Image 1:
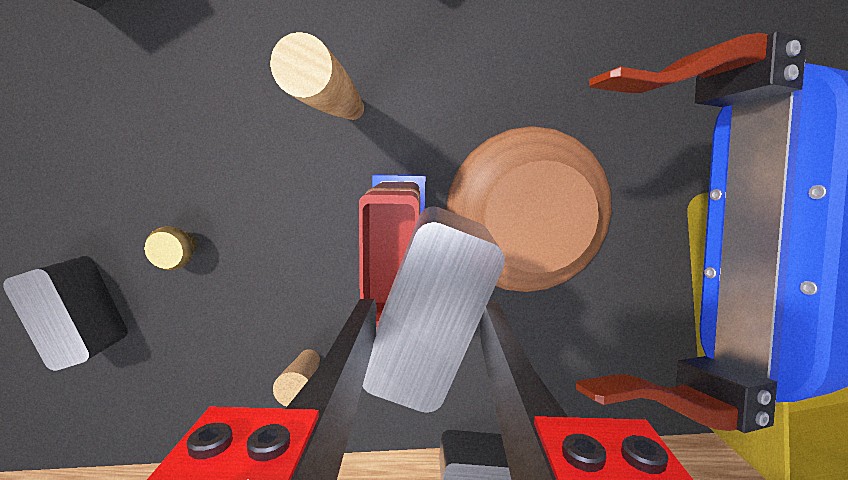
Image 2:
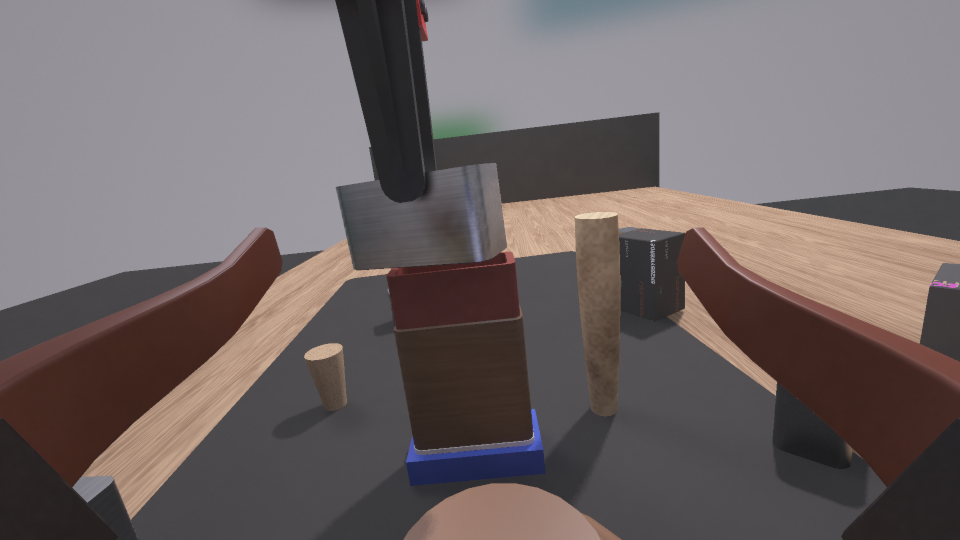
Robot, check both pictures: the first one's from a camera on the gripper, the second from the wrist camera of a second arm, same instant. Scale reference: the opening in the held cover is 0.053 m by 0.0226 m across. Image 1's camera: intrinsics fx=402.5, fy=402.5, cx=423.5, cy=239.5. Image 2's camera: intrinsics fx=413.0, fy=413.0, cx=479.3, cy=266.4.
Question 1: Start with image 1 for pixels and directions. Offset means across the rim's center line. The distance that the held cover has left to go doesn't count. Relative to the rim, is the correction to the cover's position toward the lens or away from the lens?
Toward the lens
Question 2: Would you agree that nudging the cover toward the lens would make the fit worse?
No
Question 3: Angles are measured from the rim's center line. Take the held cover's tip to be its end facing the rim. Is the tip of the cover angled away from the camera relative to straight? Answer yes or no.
no
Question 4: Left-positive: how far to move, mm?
16 mm
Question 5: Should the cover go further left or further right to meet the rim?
left
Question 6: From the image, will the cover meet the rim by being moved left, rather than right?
Yes
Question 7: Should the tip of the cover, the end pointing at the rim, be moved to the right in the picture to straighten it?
No
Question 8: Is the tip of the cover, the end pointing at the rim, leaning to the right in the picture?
Yes
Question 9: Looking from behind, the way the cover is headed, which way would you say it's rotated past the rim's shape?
Clockwise.
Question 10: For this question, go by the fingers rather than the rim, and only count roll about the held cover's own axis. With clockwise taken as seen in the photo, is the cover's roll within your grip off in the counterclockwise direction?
No
